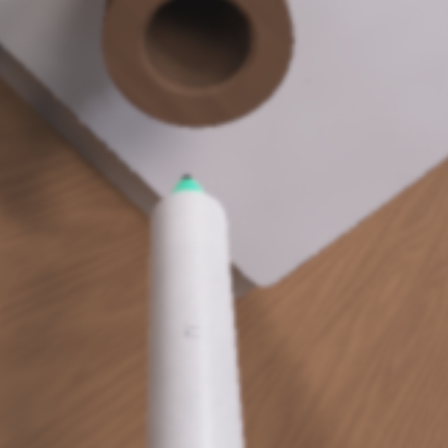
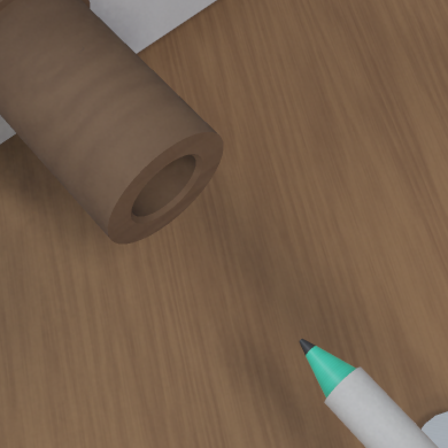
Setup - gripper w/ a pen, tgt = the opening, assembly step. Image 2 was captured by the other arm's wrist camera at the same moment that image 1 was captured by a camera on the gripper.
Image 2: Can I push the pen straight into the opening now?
Yes. It's lined up and straight, so slide it straight in.
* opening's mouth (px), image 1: [198, 43]
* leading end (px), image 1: [186, 177]
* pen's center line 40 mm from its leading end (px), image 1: [193, 394]
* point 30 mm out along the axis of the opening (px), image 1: [202, 145]
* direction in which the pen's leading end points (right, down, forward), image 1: [-0.03, -0.37, 0.93]
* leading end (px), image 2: [300, 340]
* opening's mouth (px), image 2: [167, 189]
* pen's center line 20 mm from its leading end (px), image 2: [387, 431]
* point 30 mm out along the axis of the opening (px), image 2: [279, 307]
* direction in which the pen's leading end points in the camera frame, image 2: [-0.65, -0.64, 0.42]
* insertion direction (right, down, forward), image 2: [-0.65, -0.64, 0.41]
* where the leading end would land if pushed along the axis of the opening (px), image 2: [165, 196]
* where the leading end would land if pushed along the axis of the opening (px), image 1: [183, 49]
